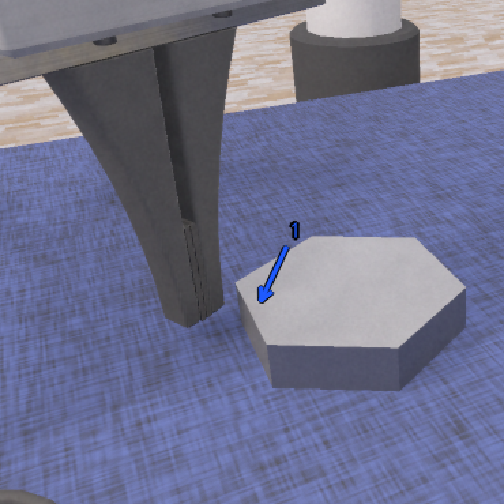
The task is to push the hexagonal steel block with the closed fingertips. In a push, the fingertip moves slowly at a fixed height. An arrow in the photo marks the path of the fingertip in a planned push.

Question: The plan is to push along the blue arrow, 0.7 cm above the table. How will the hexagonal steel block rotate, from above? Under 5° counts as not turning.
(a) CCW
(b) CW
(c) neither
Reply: a
